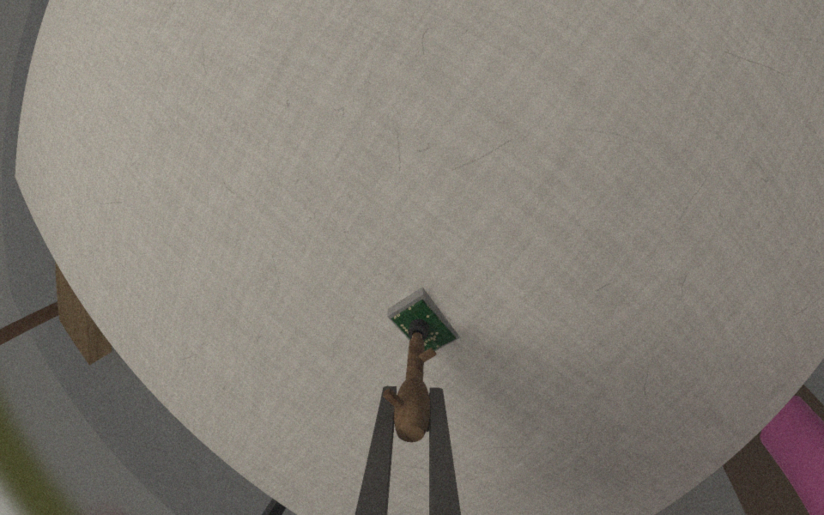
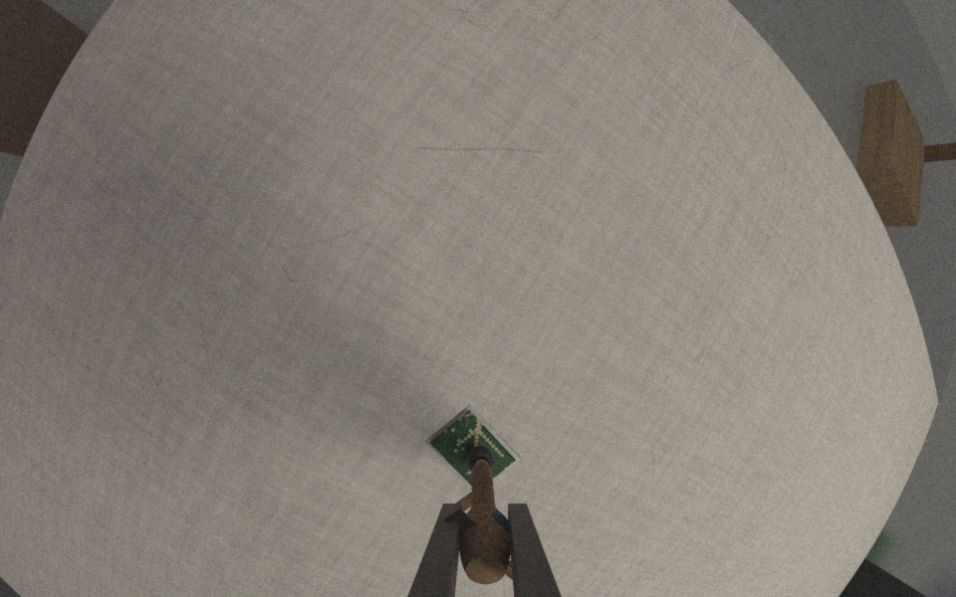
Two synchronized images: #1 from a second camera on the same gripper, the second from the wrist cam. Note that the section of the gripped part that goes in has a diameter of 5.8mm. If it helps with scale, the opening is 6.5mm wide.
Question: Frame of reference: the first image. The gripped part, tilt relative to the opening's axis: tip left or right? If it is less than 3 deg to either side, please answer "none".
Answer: left
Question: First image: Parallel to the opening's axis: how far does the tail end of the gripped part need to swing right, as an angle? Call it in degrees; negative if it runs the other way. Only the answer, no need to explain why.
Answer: -5
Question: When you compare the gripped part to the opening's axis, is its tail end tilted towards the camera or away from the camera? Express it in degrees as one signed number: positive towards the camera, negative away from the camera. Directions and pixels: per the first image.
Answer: 4
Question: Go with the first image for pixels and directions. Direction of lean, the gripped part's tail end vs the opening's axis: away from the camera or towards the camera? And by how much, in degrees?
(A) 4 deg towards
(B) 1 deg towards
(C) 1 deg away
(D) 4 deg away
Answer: A
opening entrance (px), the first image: (417, 334)
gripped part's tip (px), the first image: (417, 336)
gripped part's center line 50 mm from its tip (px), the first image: (413, 397)
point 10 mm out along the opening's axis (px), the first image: (415, 344)
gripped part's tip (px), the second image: (481, 464)
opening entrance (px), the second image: (481, 463)
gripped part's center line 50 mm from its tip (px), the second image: (484, 528)
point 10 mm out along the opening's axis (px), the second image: (483, 471)
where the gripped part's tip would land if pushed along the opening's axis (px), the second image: (481, 463)
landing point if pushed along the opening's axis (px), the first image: (417, 334)
